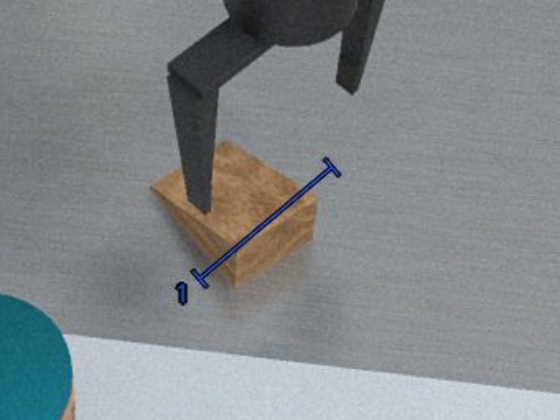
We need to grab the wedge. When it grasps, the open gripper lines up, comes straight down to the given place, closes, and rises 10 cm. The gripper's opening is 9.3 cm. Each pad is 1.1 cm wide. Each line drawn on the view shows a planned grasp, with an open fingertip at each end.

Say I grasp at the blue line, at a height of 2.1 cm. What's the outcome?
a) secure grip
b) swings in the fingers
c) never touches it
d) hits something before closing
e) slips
a
